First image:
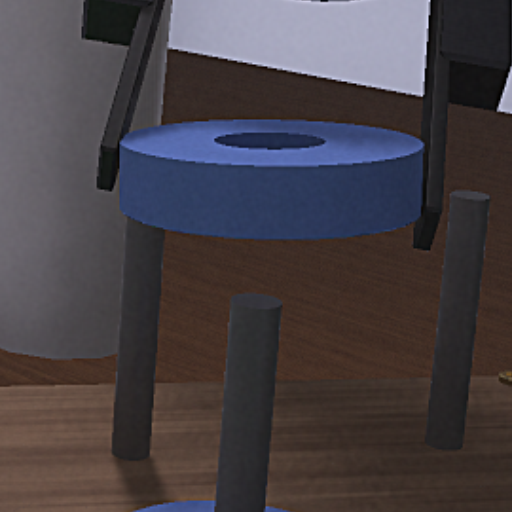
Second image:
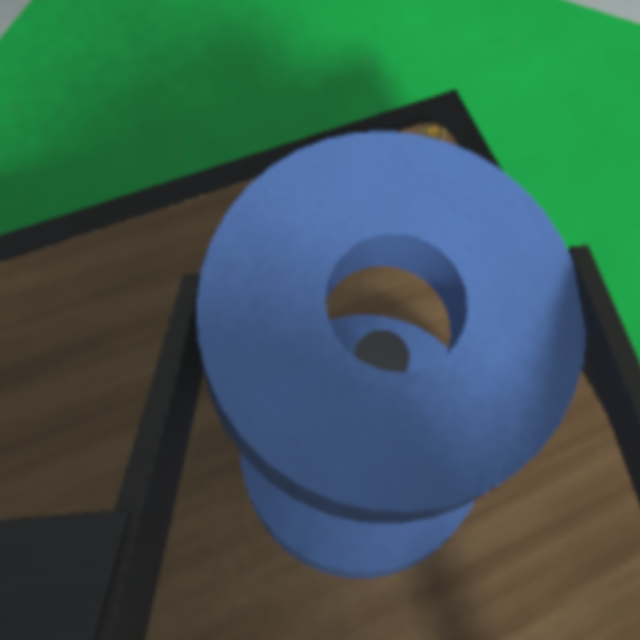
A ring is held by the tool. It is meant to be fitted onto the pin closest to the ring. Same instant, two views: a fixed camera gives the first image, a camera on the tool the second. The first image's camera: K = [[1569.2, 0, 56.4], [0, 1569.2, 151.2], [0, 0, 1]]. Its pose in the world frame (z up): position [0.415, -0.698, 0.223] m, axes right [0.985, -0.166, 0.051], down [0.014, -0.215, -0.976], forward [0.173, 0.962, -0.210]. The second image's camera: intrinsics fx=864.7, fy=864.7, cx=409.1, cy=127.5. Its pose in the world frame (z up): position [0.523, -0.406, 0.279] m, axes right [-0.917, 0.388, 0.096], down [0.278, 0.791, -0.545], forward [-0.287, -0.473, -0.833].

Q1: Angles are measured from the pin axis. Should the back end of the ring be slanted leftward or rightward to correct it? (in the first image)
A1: It should be slanted rightward.

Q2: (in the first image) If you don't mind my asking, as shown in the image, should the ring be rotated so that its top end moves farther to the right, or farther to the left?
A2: Its top end should move 4° farther to the right.

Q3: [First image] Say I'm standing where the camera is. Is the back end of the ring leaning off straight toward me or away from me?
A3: Away

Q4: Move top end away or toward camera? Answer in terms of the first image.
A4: toward
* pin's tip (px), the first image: (256, 300)
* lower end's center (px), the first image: (268, 208)
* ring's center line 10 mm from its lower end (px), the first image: (269, 151)
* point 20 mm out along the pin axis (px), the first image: (265, 190)
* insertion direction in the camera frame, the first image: [-0.05, 0.98, 0.21]
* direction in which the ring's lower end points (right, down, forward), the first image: [0.01, 0.99, 0.16]
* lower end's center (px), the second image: (385, 328)
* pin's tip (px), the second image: (381, 356)
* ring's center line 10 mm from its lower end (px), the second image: (395, 304)
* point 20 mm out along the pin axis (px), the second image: (391, 310)
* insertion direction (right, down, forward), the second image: [-0.10, 0.54, 0.83]
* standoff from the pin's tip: 17 mm
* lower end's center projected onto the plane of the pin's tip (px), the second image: (377, 364)
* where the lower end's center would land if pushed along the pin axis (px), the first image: (261, 299)

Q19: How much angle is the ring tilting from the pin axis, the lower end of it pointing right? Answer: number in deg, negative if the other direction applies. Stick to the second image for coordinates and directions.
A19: -4
